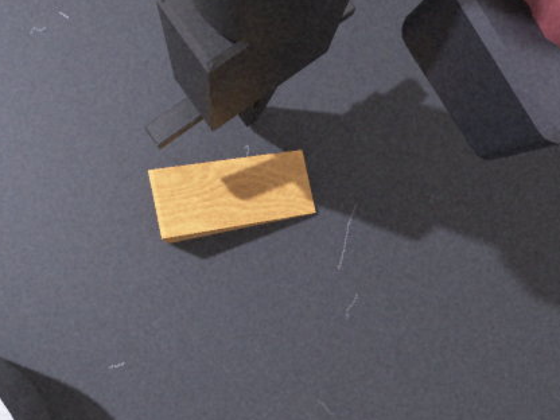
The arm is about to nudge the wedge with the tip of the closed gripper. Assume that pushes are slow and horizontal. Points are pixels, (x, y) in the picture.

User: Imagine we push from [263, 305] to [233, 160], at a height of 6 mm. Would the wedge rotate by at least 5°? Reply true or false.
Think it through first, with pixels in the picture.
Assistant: In the picture, it goes mostly up.
The center of mass is at [215, 198].
The push's line passes right of the center of mass.
Pushing up, right of the center of mass, turns it counterclockwise.
Answer: true
